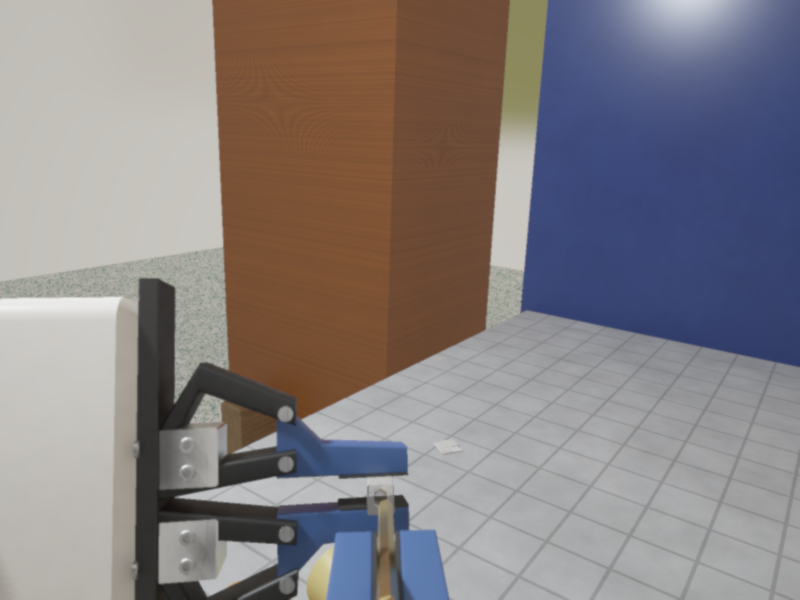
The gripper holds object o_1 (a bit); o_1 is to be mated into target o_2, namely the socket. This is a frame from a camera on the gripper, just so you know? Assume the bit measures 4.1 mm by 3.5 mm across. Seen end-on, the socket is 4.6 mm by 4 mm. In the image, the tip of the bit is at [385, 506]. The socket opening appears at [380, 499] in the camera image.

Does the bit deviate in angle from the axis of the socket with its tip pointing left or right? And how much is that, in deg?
0°

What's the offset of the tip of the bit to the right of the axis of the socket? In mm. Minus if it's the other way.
1.4

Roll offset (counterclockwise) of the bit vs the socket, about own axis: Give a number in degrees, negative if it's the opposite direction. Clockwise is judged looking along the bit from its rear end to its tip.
-15

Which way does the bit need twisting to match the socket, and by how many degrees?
Counterclockwise, 15°

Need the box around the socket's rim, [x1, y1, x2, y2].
[373, 492, 387, 507]

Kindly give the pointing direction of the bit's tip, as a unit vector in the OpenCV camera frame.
[-0.03, 0.09, 1.00]

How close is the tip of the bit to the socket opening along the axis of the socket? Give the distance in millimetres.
Can't tell exactly from nearly end-on: about 1 to 20 mm. A look from the side would help.

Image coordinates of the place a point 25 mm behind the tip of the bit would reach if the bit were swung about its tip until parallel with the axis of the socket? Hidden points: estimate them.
[386, 531]

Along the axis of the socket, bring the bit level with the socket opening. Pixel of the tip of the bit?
[385, 502]
